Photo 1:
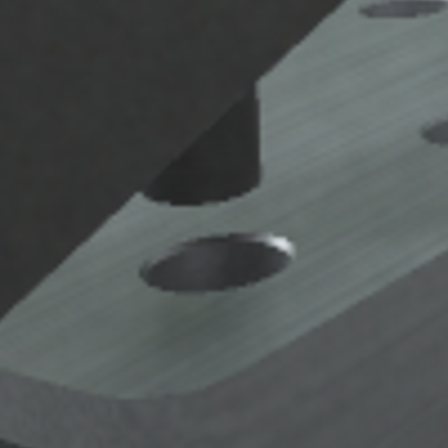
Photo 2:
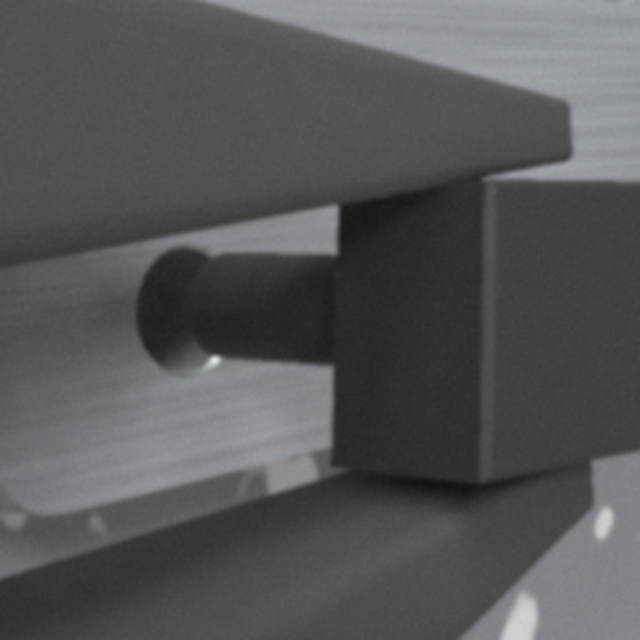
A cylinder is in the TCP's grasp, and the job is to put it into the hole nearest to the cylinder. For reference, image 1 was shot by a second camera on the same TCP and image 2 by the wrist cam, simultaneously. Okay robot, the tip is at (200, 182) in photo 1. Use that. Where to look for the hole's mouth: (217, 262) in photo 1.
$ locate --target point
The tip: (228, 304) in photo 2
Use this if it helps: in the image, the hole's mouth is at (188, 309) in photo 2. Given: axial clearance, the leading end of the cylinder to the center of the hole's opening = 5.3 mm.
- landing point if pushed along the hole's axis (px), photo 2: (180, 306)

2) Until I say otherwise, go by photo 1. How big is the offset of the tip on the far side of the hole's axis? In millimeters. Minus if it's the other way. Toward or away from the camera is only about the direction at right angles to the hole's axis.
-0.3

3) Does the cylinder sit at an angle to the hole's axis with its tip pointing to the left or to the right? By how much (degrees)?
2.3° left
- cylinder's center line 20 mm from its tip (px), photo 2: (427, 314)
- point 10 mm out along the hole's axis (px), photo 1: (206, 108)
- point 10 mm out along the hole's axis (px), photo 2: (279, 306)
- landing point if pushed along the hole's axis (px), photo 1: (206, 265)

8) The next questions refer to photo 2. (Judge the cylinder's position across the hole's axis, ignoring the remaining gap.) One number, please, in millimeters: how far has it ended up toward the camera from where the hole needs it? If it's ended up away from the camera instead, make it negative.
+0.8 mm

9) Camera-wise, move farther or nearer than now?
Farther
